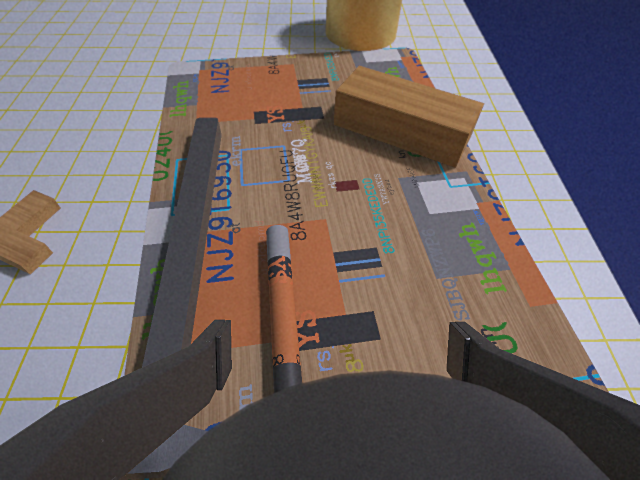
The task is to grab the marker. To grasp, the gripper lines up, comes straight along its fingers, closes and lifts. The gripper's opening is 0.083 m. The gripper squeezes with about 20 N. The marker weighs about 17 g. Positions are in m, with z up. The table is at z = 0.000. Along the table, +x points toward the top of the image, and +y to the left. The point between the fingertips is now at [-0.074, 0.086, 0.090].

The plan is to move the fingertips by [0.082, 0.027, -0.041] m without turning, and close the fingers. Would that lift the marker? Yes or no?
No
